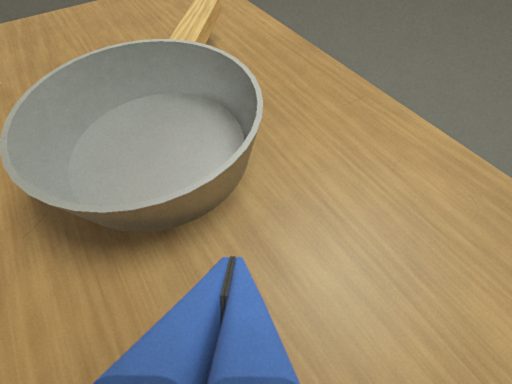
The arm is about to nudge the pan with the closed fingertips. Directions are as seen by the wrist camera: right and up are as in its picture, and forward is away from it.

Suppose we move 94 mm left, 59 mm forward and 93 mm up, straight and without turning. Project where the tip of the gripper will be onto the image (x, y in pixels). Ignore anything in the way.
[99, 107]

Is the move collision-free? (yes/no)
no

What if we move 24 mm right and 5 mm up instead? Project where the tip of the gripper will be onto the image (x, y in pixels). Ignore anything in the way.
[288, 263]

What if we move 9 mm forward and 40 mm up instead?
[234, 184]
